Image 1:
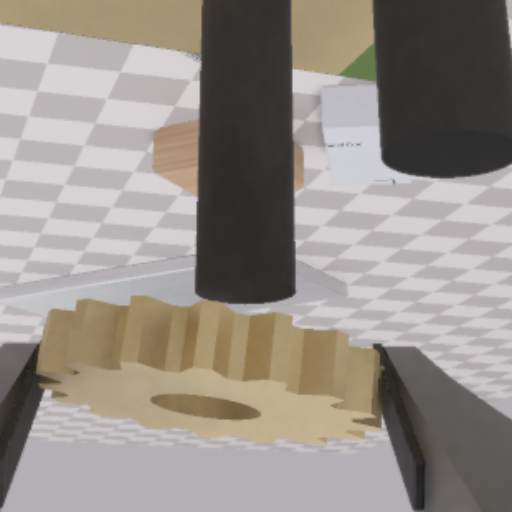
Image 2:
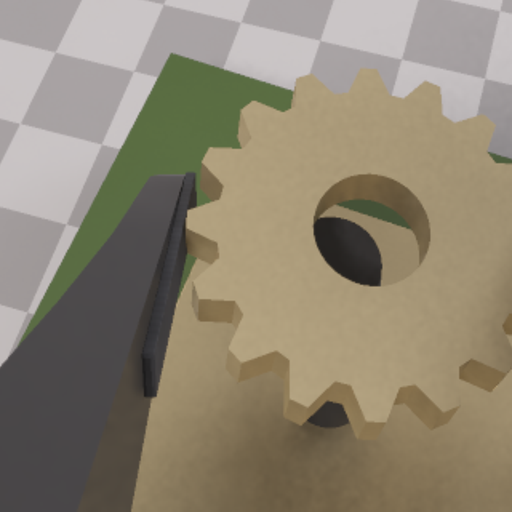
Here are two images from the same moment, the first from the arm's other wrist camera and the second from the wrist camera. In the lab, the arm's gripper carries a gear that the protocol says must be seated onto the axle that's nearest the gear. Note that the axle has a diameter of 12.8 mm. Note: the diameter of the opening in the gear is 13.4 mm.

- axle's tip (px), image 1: (245, 292)
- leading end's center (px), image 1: (213, 346)
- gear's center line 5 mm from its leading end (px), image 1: (207, 389)
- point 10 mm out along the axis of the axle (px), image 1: (245, 375)
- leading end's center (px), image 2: (363, 252)
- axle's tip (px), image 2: (330, 265)
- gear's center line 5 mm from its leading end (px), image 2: (369, 235)
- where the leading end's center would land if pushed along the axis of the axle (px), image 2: (361, 275)
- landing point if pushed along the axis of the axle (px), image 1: (214, 289)

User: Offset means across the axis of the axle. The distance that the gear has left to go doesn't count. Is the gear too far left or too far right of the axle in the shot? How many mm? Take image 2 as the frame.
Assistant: Right, 3.9 mm

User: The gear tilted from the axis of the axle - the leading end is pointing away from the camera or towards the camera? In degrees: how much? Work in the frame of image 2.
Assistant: away, 1°

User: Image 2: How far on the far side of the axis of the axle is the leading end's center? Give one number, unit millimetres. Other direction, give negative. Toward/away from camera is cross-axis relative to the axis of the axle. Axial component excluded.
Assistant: -1.2

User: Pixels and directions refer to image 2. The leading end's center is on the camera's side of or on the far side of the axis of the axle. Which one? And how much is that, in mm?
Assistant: camera's side, 1.2 mm

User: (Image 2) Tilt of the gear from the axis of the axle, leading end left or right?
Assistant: left

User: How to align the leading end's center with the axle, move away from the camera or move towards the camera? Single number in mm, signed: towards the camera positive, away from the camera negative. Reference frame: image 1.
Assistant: -1.3

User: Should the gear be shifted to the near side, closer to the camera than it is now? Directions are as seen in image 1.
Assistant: No

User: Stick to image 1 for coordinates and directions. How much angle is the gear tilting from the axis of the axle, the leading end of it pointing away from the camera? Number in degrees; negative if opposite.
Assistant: 2
